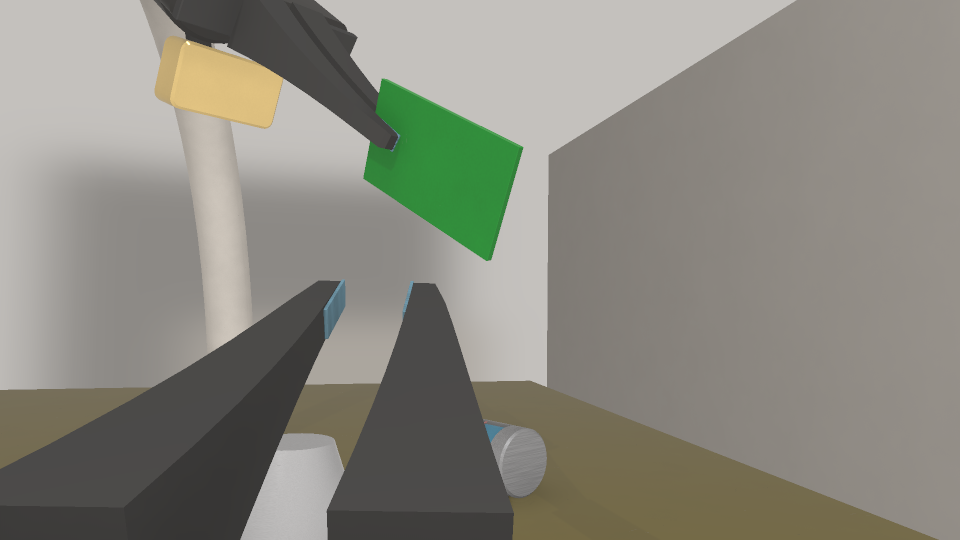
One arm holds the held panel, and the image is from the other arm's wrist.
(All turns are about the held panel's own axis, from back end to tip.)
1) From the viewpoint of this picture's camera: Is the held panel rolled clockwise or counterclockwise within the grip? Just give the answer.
counterclockwise
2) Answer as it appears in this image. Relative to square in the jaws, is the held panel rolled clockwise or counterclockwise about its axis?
counterclockwise
